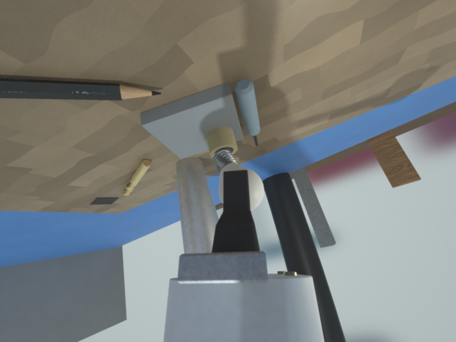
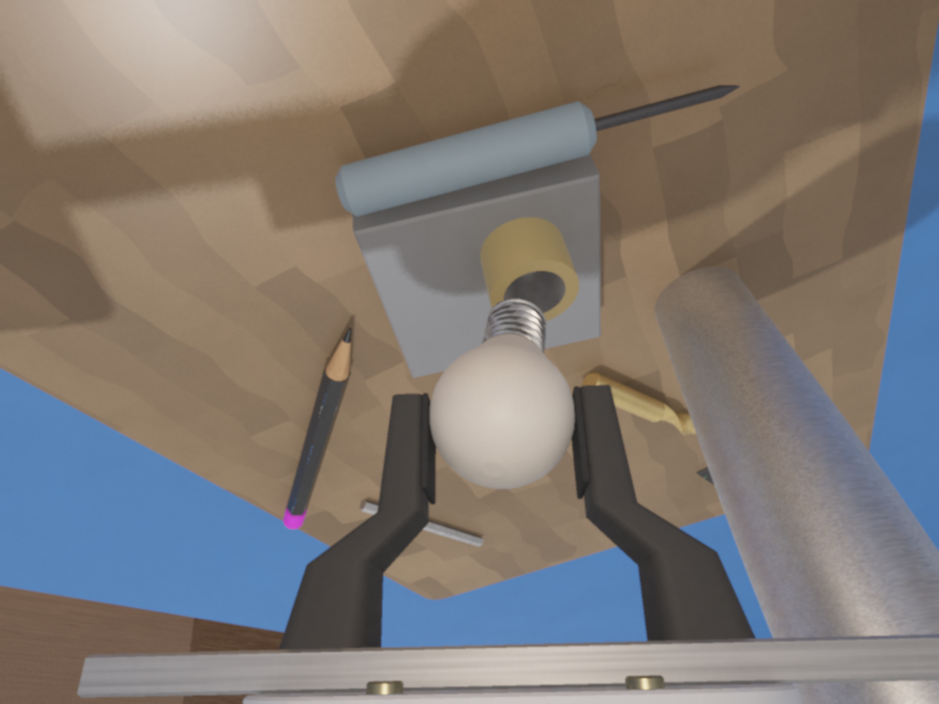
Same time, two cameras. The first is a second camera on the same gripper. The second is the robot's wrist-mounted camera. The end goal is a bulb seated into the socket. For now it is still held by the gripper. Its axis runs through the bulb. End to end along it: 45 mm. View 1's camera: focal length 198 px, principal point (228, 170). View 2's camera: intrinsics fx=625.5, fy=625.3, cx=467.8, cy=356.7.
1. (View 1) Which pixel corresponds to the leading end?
(221, 156)

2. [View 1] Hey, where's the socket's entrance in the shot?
(223, 152)

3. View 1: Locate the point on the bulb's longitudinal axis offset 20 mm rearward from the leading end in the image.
(233, 177)

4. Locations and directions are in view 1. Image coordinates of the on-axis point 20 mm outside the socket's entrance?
(230, 176)

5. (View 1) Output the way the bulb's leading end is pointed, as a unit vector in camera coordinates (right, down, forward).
[-0.41, -0.71, 0.58]

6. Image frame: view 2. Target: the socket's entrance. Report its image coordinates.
(534, 294)

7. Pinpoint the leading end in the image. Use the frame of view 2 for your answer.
(517, 322)

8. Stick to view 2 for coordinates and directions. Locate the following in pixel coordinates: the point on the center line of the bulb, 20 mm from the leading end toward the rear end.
(507, 378)

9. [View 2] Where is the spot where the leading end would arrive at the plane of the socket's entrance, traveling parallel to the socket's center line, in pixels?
(512, 305)

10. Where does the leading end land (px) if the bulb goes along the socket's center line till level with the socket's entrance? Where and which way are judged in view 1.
(219, 149)

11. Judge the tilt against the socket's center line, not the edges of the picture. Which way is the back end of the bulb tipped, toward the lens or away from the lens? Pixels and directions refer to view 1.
Toward the lens

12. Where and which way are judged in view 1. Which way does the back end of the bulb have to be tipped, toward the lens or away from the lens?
Away from the lens

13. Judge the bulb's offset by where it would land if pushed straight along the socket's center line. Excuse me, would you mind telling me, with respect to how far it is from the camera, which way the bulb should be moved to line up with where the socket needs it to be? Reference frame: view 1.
Farther from the camera

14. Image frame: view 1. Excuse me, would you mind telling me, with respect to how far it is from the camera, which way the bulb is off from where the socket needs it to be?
Too near the camera

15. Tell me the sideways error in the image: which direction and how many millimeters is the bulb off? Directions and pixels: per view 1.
Left, 2.6 mm

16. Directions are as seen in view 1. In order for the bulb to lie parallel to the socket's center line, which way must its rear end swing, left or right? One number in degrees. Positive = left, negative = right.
12

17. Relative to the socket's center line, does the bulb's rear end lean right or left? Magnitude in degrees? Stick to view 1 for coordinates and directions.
12° right
